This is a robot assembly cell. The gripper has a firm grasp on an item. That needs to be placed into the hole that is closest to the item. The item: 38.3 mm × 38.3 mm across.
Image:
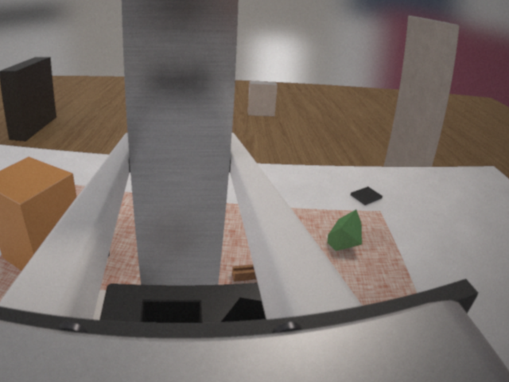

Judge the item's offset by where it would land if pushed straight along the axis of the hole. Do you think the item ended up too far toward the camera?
Yes
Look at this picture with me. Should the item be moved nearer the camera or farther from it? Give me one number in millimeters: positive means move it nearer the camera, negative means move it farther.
-3.3 mm
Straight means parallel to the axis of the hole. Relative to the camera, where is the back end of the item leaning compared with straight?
Toward the camera
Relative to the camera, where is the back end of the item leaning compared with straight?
Toward the camera
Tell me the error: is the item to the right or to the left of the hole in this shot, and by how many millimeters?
To the right, 5.3 millimeters
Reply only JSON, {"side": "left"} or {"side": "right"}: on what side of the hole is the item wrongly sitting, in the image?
{"side": "right"}
